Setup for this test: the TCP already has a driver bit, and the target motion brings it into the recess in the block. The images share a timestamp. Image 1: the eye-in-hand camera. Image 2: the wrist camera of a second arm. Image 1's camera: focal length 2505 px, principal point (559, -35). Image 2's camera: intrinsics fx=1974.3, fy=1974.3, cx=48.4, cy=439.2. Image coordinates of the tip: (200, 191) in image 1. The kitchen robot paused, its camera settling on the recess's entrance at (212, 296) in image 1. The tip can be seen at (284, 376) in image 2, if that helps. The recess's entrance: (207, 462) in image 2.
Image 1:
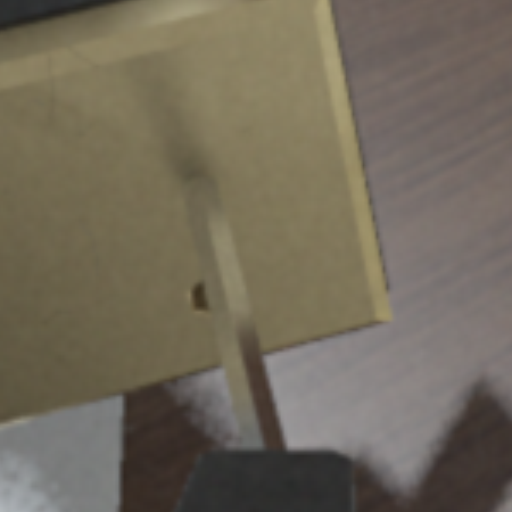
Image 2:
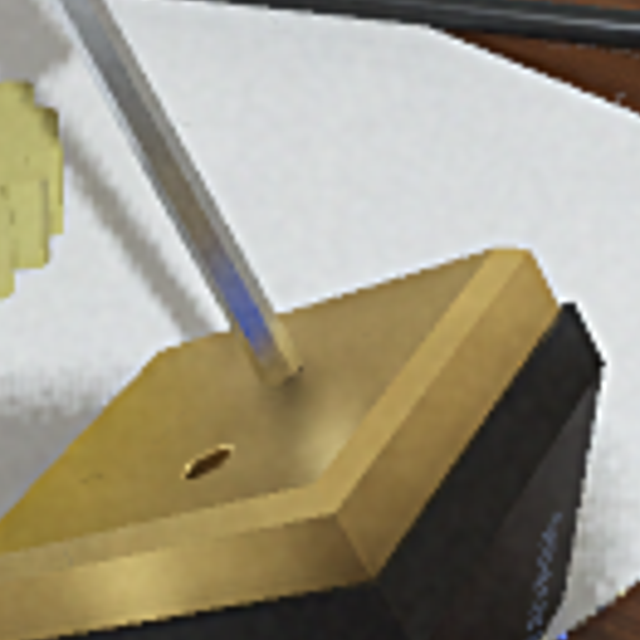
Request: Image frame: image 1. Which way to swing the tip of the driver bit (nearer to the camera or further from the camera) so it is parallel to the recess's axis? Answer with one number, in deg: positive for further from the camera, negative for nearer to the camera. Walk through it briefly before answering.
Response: If it were straight, the driver bit would be seen about 33° from end-on
It's seen about 30° from end-on
Its rear end leans 33 - 30 = 3° nearer to the camera, so its tip points further from the camera
Final answer: -3

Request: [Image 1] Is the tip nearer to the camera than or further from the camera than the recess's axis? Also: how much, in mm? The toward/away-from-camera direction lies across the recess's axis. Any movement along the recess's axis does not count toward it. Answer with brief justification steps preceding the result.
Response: Image 1: tip at (200, 191), recess at (212, 296)
Image 2: tip at (284, 376), recess at (207, 462)
Let g be the gap along the axis, d the offset away from image 1's camera, and s the offset to the right in image 1
s ≈ 1.3 mm
In image 1 it looks -7.6 mm out along the axis: 0.57 g + 0.82 d = -7.6
In image 2 it looks 2.3 mm out along the axis: 0.95 g - 0.25 d - 0.21 s = 2.3
Solving: g = 0.2 mm, d = -9.4 mm
Final answer: nearer, 9.4 mm

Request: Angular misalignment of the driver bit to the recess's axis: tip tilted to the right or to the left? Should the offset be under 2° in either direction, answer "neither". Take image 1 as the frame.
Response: neither
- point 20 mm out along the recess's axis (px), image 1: (257, 458)
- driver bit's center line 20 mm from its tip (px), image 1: (237, 339)
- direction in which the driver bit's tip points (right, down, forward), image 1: [-0.25, -0.41, 0.88]
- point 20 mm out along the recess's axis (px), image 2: (45, 185)
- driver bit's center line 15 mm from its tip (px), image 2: (173, 175)
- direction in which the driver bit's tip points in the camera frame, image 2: [0.49, 0.84, 0.23]
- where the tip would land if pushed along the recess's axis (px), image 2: (285, 379)
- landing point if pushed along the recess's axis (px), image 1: (200, 189)

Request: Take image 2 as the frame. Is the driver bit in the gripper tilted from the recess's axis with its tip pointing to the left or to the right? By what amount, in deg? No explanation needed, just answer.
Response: left, 1°
